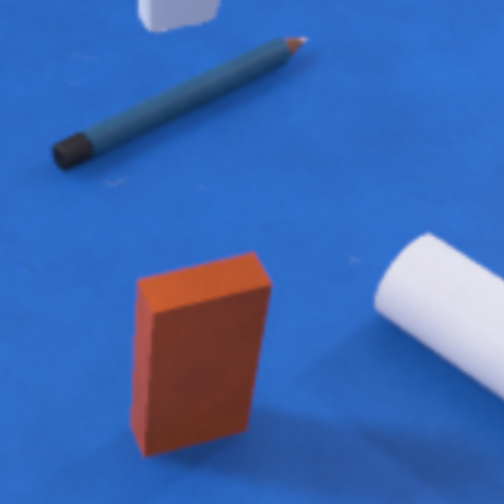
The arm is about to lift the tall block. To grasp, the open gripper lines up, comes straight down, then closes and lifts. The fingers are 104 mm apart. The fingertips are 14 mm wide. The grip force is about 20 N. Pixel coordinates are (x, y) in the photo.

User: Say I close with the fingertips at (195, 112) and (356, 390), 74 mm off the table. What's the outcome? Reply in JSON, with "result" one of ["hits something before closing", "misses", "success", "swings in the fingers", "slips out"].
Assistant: {"result": "misses"}
